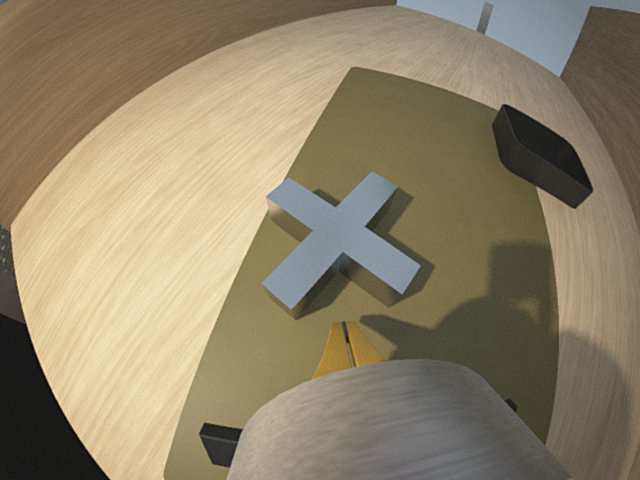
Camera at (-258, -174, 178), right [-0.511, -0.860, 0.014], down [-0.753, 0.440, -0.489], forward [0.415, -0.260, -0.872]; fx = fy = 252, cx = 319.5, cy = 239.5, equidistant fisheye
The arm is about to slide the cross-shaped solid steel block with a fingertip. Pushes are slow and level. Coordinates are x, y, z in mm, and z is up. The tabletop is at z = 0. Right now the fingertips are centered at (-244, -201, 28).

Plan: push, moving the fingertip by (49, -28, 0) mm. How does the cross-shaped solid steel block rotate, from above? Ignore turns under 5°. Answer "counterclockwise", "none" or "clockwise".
none

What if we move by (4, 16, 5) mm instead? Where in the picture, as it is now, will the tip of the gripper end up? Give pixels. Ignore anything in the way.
(317, 331)

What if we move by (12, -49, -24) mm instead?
(386, 282)
